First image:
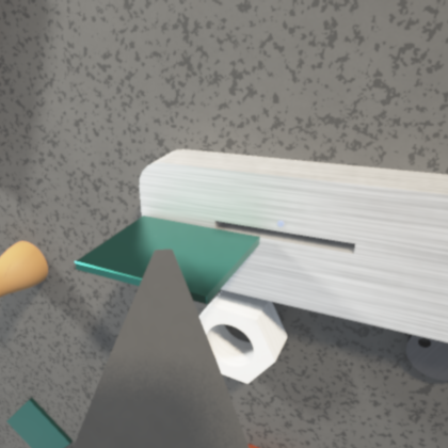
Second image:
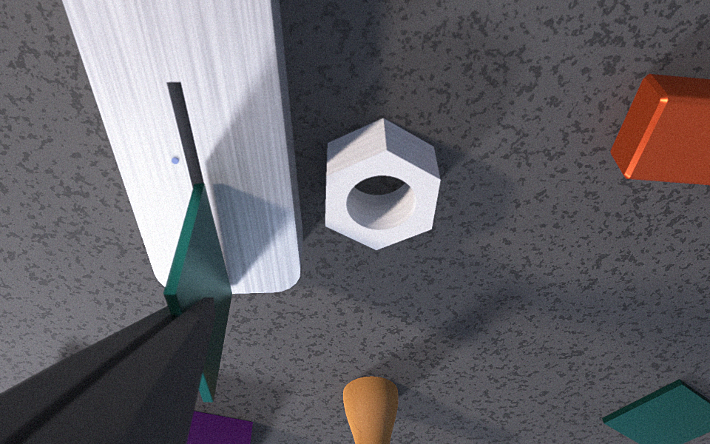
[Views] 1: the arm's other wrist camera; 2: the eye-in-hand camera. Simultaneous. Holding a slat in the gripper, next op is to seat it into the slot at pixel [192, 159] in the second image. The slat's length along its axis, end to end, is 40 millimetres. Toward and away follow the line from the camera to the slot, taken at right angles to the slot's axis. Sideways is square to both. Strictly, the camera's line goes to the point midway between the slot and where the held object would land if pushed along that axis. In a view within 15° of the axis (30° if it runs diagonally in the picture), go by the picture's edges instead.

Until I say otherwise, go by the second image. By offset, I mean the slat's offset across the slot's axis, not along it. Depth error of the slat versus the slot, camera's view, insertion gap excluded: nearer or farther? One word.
farther

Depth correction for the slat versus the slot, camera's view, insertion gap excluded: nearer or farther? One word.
nearer

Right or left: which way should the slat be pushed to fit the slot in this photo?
It should be pushed to the left.

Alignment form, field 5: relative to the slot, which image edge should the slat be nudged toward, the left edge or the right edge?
Left edge

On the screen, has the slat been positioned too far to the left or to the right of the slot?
It has been positioned too far to the right.

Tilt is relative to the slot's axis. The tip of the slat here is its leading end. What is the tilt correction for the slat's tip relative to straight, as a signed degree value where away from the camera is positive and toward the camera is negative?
+1.7°

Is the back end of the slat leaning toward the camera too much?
No

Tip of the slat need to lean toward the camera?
No
